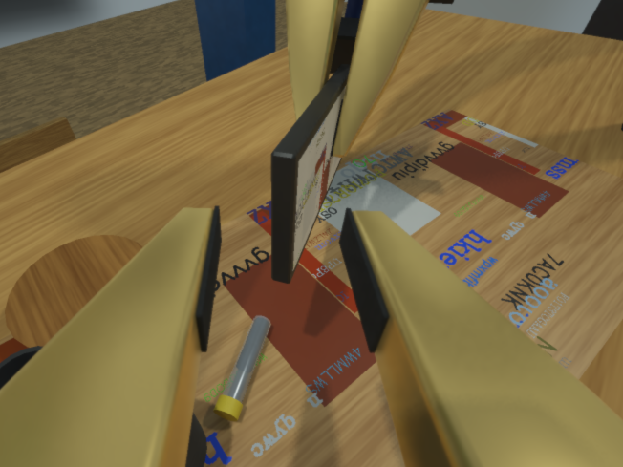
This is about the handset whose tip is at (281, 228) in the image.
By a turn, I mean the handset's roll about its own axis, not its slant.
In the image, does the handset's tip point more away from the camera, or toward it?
toward

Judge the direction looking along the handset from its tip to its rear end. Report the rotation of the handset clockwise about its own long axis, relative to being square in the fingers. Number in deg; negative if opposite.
-2

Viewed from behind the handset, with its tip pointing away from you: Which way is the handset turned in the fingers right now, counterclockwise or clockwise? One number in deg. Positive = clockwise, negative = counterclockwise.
2
